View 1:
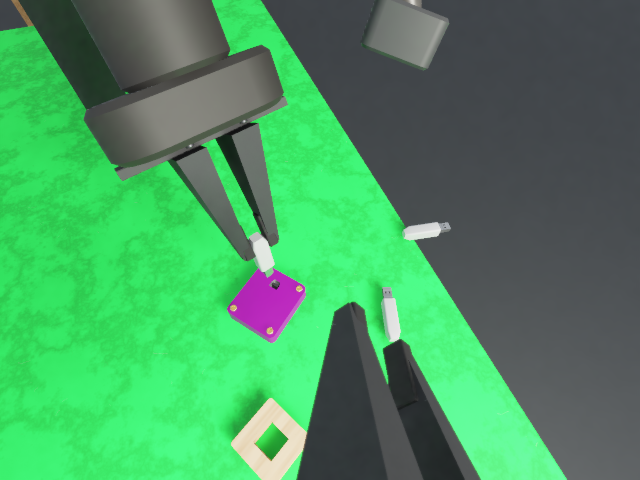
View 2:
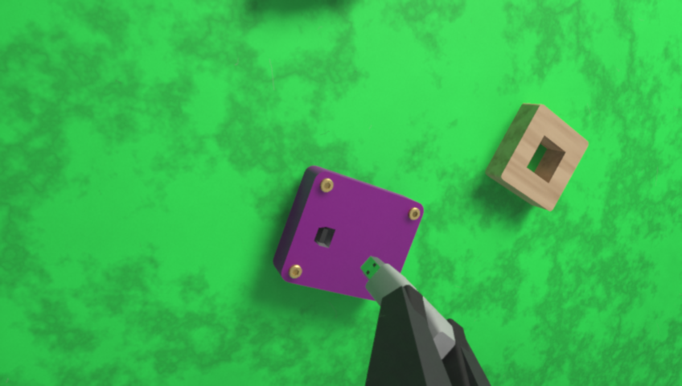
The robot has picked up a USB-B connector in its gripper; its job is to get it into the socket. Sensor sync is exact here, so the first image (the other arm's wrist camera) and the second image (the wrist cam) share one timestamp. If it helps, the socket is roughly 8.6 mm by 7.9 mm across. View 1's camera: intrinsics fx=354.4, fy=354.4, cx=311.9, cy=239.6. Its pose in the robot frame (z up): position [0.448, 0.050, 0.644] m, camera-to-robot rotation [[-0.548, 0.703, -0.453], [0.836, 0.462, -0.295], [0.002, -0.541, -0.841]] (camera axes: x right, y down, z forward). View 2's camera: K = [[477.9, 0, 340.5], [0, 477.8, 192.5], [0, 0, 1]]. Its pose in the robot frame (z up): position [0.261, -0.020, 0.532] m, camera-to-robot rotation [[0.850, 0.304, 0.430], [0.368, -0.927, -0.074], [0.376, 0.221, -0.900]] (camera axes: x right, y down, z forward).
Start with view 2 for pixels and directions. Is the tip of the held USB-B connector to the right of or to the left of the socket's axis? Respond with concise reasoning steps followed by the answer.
Tip at [371, 266], socket at [324, 236]
Gap along the axis ≈ 34.4 mm
Pushed straight in, it lands at [337, 237]
Its miss has a component of 12.8 px to the right
Scale that way ≈ 2.2 px/mm
Offset = 12.8 / 2.2 = 5.8 mm
Answer: Right
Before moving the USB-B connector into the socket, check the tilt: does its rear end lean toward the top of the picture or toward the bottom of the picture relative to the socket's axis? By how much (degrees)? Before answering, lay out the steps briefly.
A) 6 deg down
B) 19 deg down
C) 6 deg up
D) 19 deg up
Tip at [371, 266]
30 mm back along its center line: [409, 310]
If it were straight, that would be at [413, 301]
The difference has a component of 8.5 px toward the bottom of the picture
At about 2.95 px/mm, that's 8.5 / 2.95 = 2.9 mm
Its rear end leans asin(2.9 / 30) = 6° that way, so its tip points toward the top of the picture
Answer: A
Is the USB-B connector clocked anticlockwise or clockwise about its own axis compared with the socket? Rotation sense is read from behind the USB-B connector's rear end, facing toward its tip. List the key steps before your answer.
Across its tip, its midline runs from [364, 274] to [378, 258]
Matched to the socket, that would run from [367, 276] to [375, 256]
So it's rolled about 20° clockwise
Answer: Clockwise
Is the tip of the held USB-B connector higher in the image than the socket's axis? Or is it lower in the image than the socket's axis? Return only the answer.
Lower
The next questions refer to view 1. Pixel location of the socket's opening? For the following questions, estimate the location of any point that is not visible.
[275, 284]
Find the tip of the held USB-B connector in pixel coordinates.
[268, 272]
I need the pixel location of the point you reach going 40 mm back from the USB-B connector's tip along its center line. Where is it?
[258, 244]
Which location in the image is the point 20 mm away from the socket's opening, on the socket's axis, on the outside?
[273, 274]
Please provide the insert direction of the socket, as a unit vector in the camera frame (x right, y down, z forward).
[0.00, 0.54, 0.84]
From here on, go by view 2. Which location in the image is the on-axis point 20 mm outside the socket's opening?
[342, 252]
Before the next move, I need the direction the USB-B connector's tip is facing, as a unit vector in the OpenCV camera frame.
[-0.34, -0.32, 0.89]
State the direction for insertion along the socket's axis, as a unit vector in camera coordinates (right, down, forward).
[-0.38, -0.22, 0.90]
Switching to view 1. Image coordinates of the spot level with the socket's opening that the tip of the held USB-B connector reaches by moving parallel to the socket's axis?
[272, 289]
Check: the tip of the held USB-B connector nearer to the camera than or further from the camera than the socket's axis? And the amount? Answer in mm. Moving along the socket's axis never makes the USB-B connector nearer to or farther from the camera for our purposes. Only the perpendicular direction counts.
Nearer, 4.7 mm
